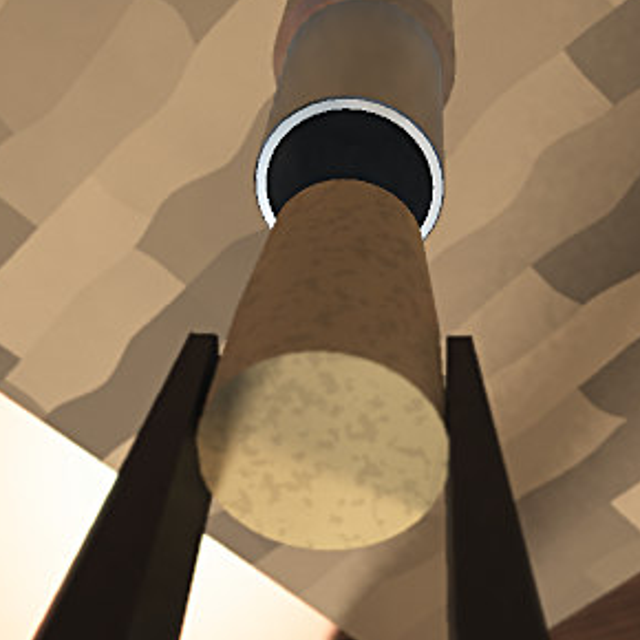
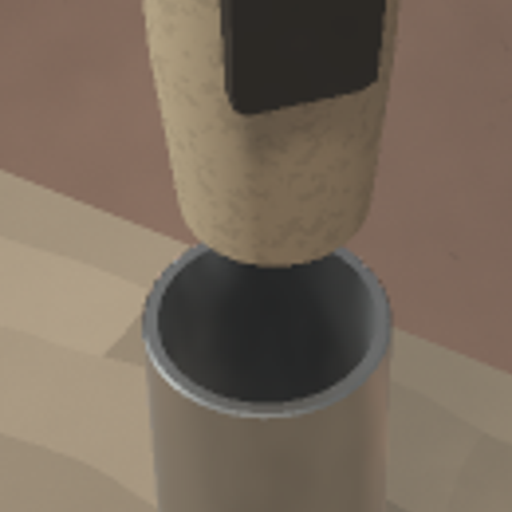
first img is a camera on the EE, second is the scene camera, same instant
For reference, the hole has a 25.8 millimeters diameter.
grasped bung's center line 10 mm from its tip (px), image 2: (274, 129)
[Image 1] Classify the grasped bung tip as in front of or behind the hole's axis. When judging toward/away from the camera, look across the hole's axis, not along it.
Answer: in front
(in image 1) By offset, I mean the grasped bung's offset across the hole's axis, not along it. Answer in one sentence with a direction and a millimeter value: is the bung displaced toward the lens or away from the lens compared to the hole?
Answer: It is displaced 1 mm toward the lens.
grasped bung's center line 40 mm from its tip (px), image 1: (326, 425)
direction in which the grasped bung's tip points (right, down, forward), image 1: [0.02, -0.60, 0.80]
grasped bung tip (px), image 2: (275, 193)
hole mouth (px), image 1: (349, 189)
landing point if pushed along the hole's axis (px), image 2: (277, 320)
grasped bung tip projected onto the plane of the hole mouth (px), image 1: (354, 182)
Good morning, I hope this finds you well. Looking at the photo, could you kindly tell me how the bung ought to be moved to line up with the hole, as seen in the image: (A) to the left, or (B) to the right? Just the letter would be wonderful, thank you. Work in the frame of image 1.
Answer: A
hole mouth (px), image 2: (267, 317)
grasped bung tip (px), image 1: (346, 250)
